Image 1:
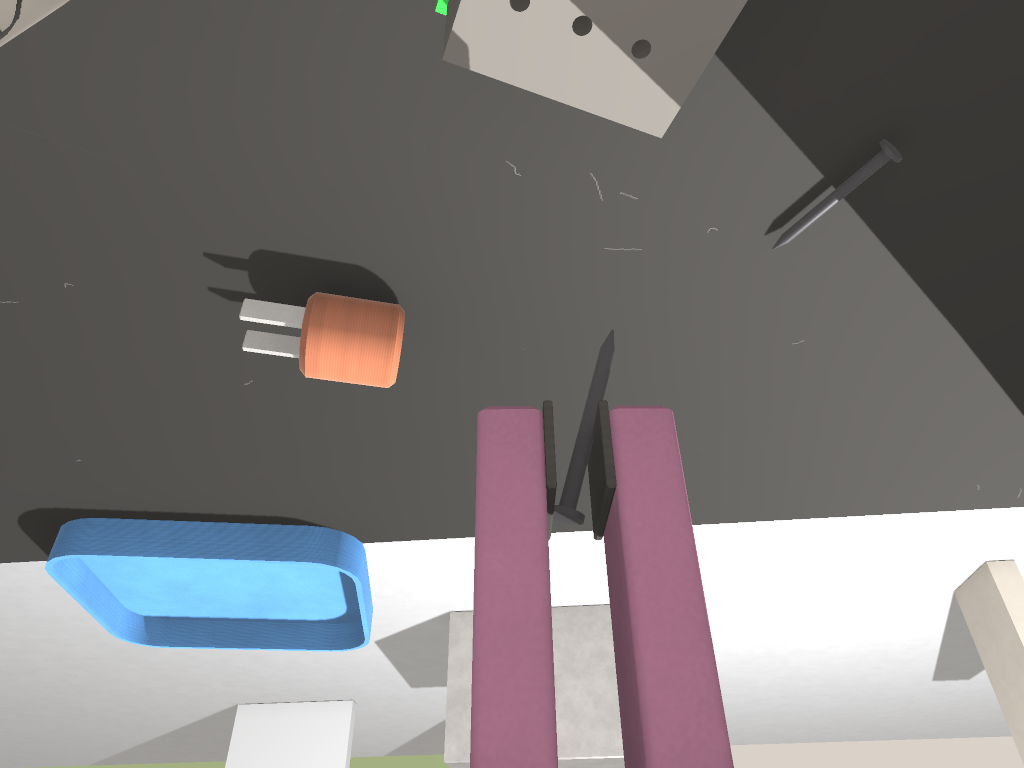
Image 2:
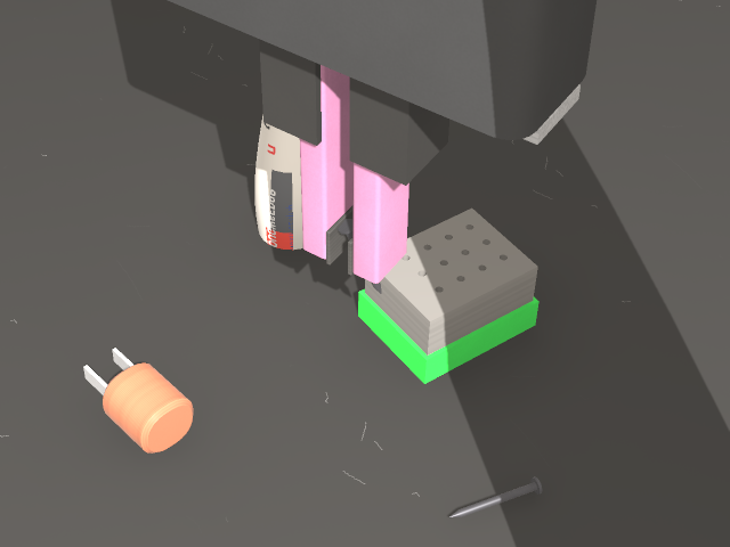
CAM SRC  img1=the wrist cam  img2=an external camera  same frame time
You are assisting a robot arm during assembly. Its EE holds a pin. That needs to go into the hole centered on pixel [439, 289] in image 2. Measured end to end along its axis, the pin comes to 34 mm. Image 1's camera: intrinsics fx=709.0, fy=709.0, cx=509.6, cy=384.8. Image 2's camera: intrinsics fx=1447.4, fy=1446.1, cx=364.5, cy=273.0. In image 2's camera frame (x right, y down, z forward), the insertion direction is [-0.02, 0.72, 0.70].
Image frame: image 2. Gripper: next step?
Tilt the pin's back end 21 degrees right and 3 degrees farther from the camera, pivoting on its leading end. Move the pin 20.3 mm right and 30.1 mm farther from the camera. Then slide it straight in.
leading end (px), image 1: (612, 329)
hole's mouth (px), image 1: (641, 49)
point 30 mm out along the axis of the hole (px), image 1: (669, 166)
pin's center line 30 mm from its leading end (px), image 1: (571, 491)
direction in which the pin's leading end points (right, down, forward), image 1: [0.27, -0.88, 0.39]
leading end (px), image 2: (381, 293)
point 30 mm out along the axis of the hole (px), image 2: (444, 229)
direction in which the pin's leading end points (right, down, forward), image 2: [0.34, 0.65, 0.68]
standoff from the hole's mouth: 26.1 mm
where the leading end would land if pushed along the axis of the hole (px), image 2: (378, 345)
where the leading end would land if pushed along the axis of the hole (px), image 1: (599, 230)
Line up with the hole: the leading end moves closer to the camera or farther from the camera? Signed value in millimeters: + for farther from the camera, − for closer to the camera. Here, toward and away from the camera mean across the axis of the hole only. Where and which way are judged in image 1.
-34.2
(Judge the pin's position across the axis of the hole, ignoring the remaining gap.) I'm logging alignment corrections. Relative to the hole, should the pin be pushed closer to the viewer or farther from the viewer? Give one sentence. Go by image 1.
It should be pushed closer to the viewer.
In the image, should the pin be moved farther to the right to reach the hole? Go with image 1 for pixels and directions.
Yes
